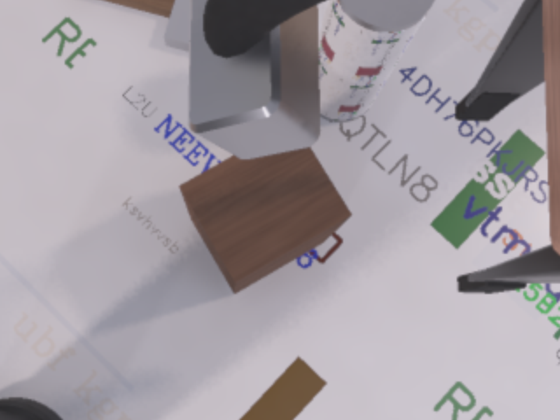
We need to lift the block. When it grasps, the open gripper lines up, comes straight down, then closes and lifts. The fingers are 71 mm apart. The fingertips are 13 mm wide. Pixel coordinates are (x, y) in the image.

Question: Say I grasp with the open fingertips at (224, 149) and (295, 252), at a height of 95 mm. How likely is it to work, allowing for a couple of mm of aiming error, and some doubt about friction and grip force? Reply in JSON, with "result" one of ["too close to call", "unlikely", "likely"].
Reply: {"result": "too close to call"}
